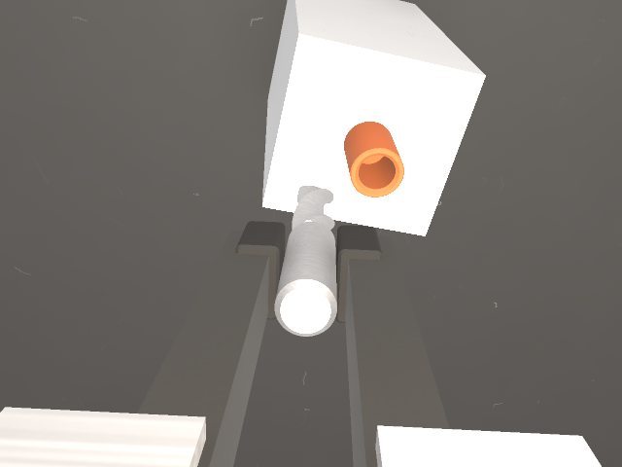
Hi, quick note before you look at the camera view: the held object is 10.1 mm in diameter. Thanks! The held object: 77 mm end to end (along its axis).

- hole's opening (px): (377, 174)
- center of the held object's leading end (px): (316, 194)
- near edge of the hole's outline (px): (374, 157)
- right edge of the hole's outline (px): (396, 169)
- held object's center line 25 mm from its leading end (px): (313, 219)
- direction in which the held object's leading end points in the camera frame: [0.03, -0.30, 0.95]
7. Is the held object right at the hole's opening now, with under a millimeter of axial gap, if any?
no
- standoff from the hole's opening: 9.3 mm
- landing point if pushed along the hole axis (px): (314, 179)
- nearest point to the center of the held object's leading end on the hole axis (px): (382, 188)
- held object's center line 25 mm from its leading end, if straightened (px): (321, 241)
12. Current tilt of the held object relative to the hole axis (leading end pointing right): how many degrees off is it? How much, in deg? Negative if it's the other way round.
1.1
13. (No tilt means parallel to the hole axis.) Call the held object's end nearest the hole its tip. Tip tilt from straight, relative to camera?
13.9° away from the camera.
